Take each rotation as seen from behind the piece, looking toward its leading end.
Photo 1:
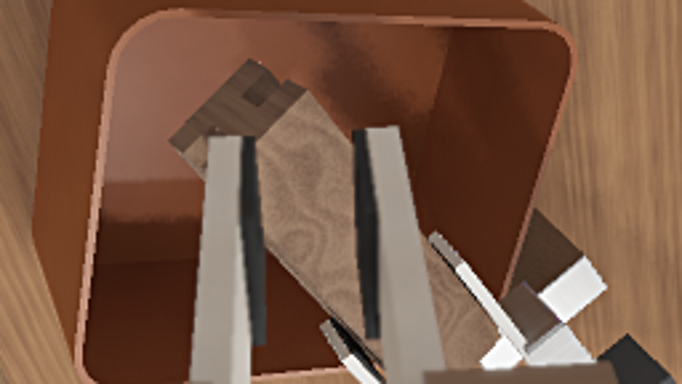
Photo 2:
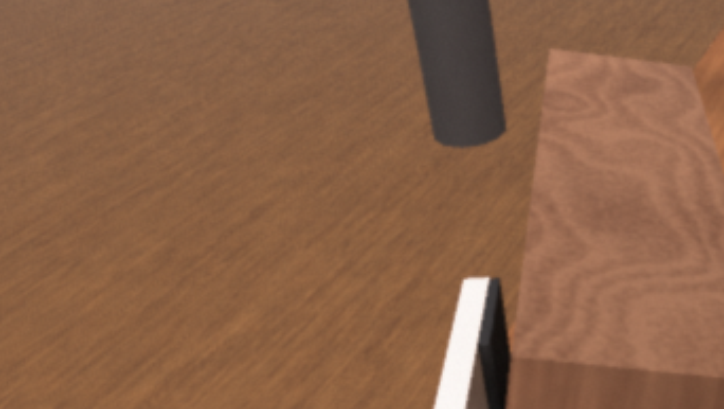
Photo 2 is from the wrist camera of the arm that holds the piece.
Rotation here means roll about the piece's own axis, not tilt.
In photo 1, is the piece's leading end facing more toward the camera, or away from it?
toward

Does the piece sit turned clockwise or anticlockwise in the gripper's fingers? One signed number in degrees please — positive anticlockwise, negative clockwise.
-11
